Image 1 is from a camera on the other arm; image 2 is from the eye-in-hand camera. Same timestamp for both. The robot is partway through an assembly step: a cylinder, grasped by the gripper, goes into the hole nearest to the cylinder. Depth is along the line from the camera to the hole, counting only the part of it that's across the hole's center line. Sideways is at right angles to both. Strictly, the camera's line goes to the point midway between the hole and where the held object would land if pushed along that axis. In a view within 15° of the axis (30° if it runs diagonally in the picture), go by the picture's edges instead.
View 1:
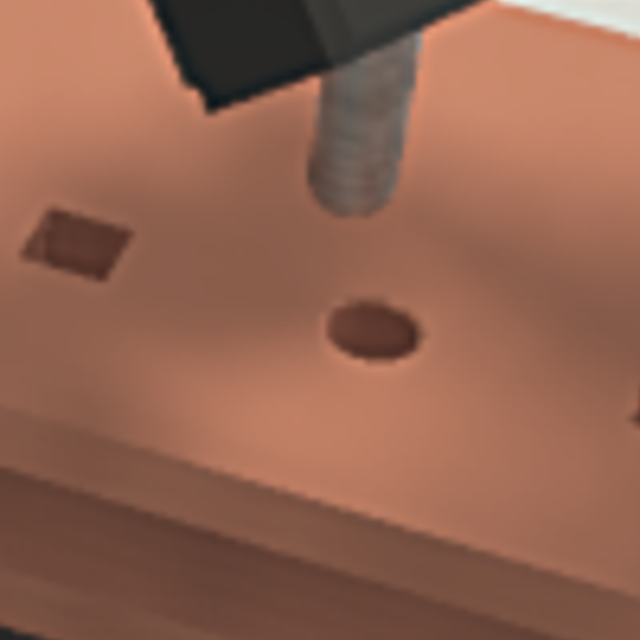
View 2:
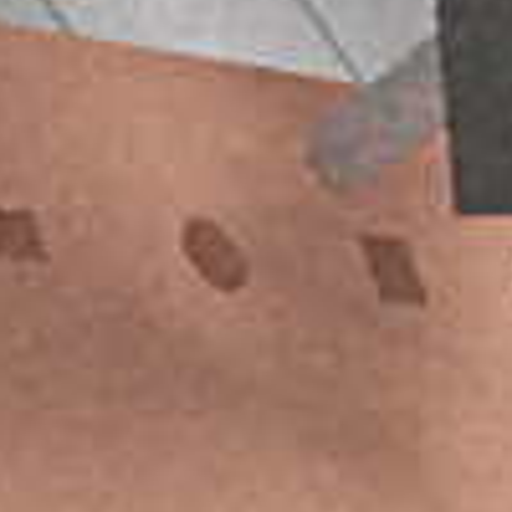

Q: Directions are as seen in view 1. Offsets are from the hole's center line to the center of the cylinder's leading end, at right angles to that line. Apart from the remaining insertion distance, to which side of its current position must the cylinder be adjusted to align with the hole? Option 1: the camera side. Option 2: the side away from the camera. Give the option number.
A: 2
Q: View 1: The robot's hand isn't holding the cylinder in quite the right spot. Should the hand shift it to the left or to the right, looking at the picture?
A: It should shift it to the right.
